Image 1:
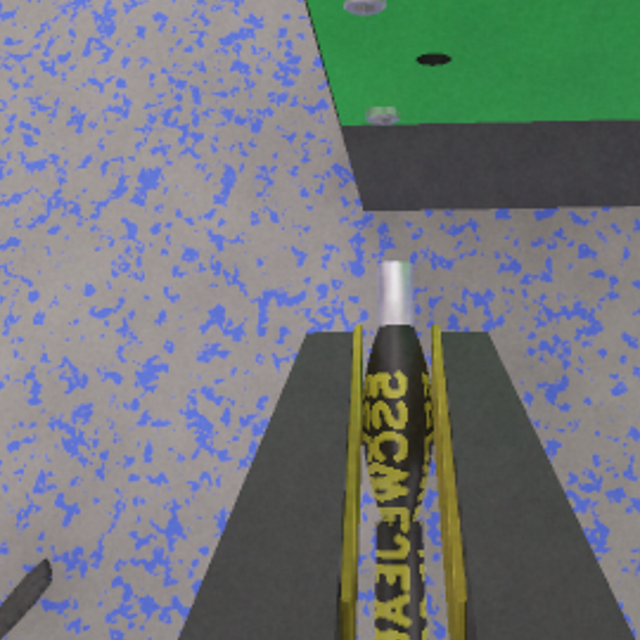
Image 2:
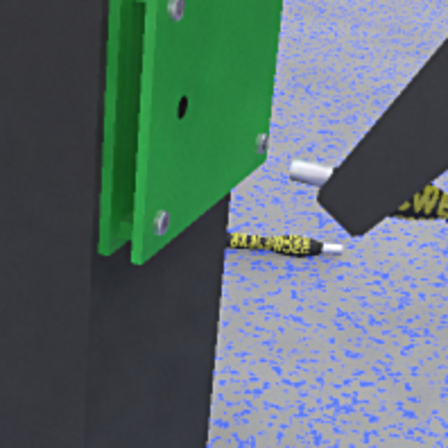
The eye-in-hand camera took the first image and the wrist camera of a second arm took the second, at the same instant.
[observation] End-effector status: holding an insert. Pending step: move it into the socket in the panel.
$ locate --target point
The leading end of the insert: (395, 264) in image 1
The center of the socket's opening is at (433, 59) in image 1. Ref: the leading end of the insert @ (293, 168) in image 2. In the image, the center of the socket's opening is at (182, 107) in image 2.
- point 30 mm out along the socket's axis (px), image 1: (441, 347)
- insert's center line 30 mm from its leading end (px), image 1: (400, 583)
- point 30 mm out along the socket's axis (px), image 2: (361, 147)
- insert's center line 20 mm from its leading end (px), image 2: (419, 200)
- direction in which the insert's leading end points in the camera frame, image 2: [-0.92, -0.25, 0.31]
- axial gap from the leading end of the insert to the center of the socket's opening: 21 mm
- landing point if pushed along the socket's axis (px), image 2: (168, 139)
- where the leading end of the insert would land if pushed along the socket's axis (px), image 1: (393, 73)
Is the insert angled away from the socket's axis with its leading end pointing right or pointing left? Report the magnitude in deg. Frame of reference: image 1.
0 degrees
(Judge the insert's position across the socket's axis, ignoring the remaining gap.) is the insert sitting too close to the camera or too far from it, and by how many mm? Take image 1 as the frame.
too far from the camera, 4 mm
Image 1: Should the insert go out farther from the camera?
No
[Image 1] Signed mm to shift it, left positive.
-4 mm
